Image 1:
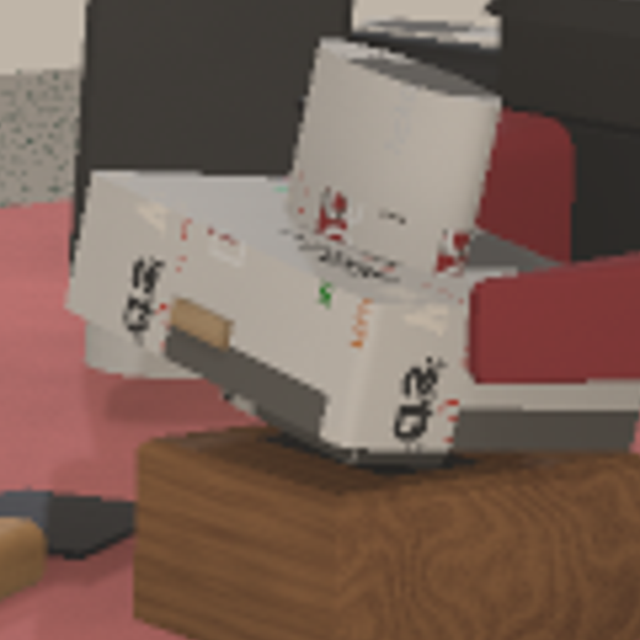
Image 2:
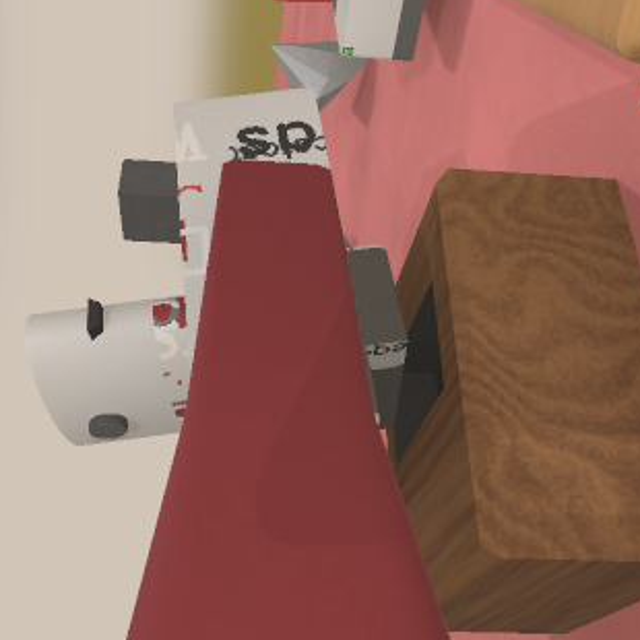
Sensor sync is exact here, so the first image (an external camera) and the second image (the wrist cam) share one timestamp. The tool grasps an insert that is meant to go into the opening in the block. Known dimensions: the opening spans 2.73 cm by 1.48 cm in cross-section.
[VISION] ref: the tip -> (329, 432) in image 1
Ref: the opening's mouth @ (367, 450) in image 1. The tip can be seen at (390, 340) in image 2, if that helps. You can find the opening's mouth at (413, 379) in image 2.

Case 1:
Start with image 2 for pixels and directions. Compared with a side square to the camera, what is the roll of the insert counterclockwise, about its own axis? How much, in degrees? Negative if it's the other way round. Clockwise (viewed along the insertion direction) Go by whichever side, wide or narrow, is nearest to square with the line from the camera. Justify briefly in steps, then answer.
Across its tip, its midline runs from (381, 298) to (400, 385)
Square to the camera, that would run from (383, 291) to (397, 390)
So it's rolled about 27° counterclockwise
=> 27
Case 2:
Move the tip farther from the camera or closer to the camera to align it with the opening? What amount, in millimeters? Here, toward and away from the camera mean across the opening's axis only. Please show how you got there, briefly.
Image 2: tip at (390, 340), opening at (413, 379)
Image 1: tip at (329, 432), opening at (367, 450)
Let g be the gap along the axis, d the offset away from image 2's camera, and s the offset downward in image 2
s ≈ -5.0 mm
In image 2 it looks 3.2 mm out along the axis: 0.97 g + 0.23 d + 0.01 s = 3.2
In image 1 it looks 2.1 mm out along the axis: 0.98 g - 0.21 d + 0.04 s = 2.1
Solving: g = 2.8 mm, d = 2.2 mm
=> 2.2 mm closer
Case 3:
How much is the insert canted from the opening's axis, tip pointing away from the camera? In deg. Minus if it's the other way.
-4
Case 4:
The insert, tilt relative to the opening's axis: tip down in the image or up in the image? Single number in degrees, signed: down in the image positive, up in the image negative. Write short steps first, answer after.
Tip at (390, 340)
30 mm back along its center line: (173, 369)
If it were straight, that would be at (171, 330)
The difference has a component of 39.1 px down in the image
At about 7.42 px/mm, that's 39.1 / 7.42 = 5.3 mm
Its tail end leans asin(5.3 / 30) = 10° that way, so its tip points up in the image
=> -10
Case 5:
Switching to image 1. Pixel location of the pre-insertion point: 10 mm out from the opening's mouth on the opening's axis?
(369, 370)
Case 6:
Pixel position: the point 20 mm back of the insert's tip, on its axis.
(364, 275)
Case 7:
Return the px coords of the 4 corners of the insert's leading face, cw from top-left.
(223, 400), (310, 401), (438, 465), (349, 464)
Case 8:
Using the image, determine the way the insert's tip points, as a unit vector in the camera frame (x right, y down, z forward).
[-0.15, 0.95, 0.29]
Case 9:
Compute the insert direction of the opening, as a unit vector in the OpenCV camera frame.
[0.02, 0.97, 0.23]
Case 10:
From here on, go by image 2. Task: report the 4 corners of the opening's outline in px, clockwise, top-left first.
(432, 279), (444, 388), (396, 466), (389, 372)
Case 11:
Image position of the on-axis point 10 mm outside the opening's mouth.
(339, 375)
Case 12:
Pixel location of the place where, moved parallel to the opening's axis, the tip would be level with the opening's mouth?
(410, 341)
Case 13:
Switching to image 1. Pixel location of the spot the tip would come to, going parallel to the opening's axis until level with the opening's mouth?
(329, 454)
